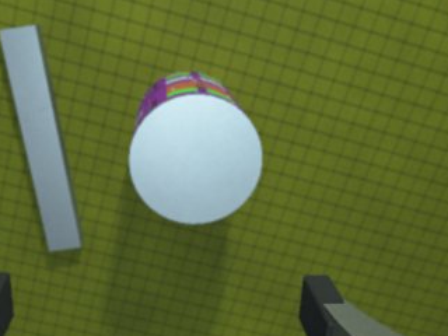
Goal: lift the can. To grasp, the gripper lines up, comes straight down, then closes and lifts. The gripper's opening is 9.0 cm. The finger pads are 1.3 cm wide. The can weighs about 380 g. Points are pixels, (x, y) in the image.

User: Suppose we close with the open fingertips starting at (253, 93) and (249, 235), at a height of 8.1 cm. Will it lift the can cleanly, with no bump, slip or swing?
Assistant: No
